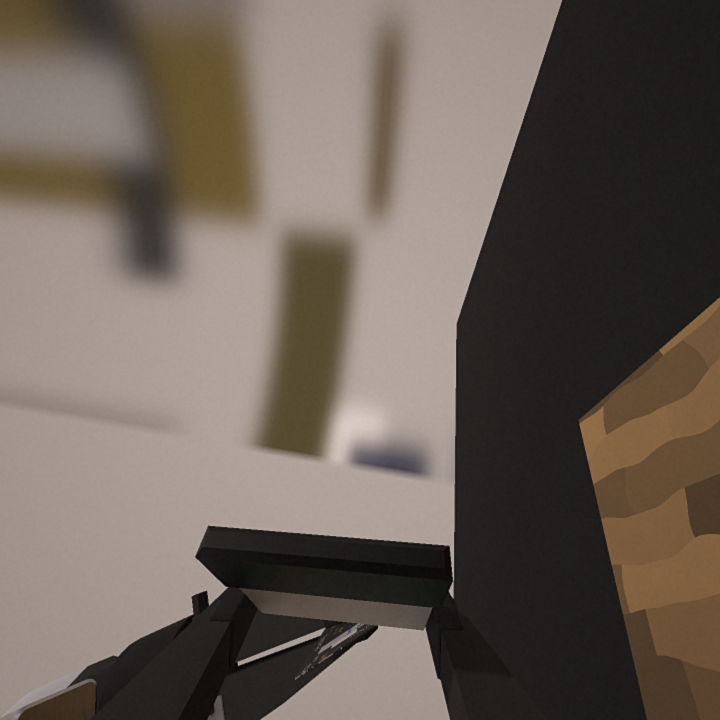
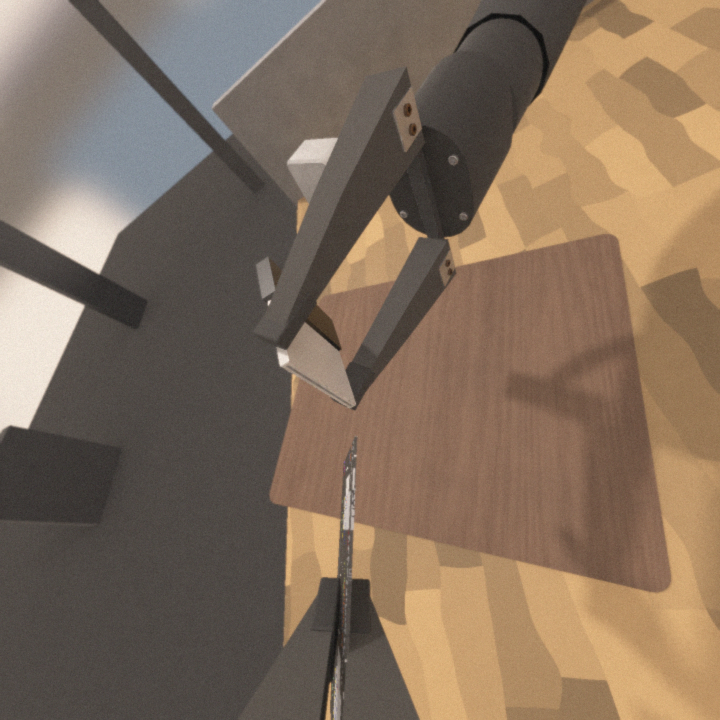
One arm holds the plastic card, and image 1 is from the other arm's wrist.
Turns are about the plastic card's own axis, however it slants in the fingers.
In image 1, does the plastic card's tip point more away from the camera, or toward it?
Toward
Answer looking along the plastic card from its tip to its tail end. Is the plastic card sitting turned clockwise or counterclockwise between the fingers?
Counterclockwise
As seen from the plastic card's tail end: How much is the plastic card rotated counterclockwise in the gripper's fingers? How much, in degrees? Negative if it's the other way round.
-7
